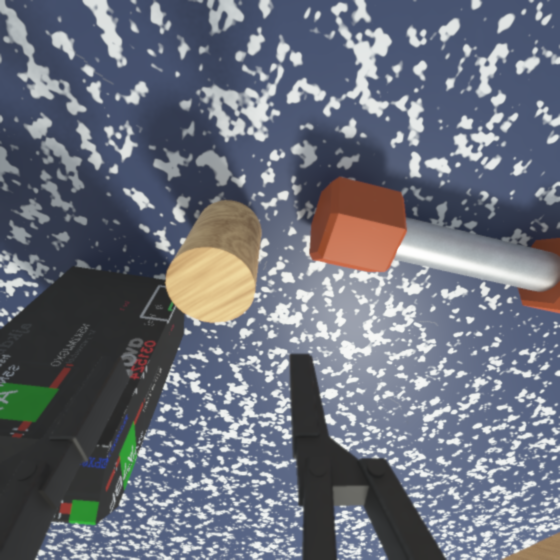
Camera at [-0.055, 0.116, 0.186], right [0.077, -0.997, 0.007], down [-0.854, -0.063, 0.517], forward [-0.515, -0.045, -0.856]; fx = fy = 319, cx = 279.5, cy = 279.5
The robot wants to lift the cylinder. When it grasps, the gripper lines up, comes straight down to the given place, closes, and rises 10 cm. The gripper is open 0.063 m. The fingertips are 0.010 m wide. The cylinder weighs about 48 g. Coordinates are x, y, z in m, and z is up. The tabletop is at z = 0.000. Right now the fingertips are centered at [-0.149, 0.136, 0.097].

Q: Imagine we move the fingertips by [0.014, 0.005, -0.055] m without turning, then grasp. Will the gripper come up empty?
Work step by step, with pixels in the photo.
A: Open fingertips: [155, 266] and [279, 264]
Their height above the table: 0.043 m
Way in: clear.
The fingers overlap it by 0.022 m from their tips.
Width at the pads: 0.039 m
Once gripped, the pads press on it head-on.
Weight: about 48 g
Center of mass: [221, 255], 0.001 m horizontally from the middle of where it's gripped
The pads can hold that.
Answer: No.

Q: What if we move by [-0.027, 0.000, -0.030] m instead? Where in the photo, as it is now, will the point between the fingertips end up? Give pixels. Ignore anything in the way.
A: [220, 361]
